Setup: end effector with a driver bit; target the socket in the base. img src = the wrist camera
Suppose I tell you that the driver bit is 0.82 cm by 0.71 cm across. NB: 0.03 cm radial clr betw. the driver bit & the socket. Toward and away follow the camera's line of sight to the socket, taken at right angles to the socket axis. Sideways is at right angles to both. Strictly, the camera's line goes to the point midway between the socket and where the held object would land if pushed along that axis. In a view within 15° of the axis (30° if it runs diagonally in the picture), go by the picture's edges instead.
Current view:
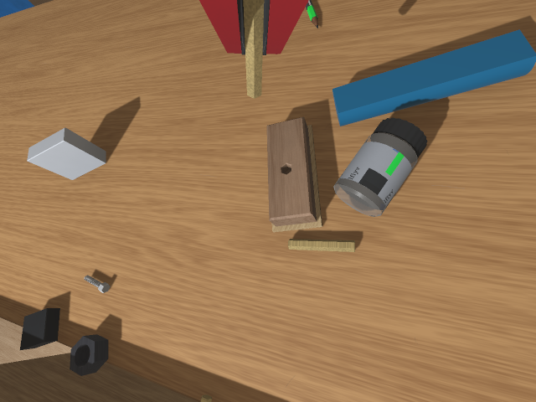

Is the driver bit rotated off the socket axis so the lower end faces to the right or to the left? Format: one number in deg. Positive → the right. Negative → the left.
-20

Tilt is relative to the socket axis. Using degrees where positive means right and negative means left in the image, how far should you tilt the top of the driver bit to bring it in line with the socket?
-20°

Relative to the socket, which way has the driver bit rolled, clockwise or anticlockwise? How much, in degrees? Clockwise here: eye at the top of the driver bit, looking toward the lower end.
0°
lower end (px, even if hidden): (254, 92)
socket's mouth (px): (286, 168)
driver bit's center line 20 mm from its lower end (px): (254, 58)
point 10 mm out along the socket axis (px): (282, 162)
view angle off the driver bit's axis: 43°
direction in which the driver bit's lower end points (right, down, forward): [-0.04, 0.37, 0.93]
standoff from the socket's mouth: 8.05 cm
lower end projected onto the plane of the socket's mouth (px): (293, 166)
